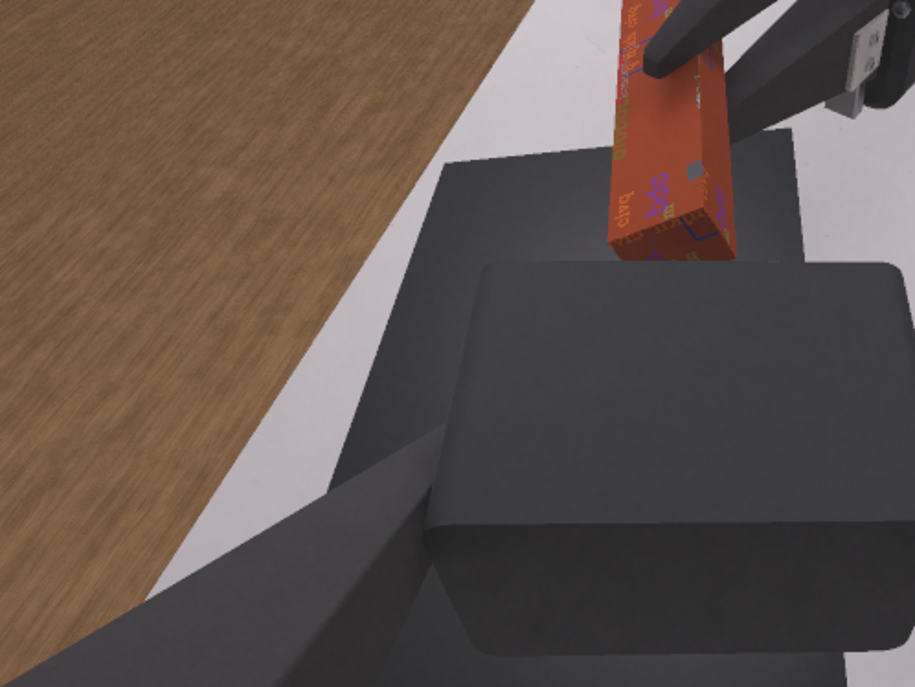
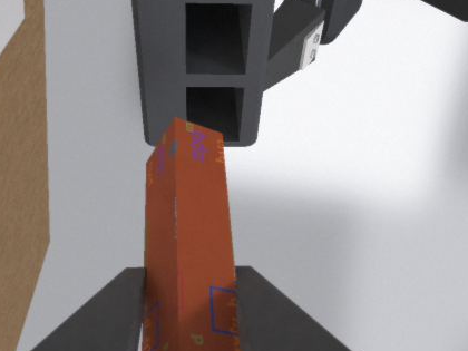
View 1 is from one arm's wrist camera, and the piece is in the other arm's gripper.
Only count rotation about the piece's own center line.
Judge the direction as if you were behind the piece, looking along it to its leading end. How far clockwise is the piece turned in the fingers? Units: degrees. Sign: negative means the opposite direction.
26
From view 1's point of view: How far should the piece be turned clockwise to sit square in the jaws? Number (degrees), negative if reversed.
26
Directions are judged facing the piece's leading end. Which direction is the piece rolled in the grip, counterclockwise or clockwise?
Counterclockwise
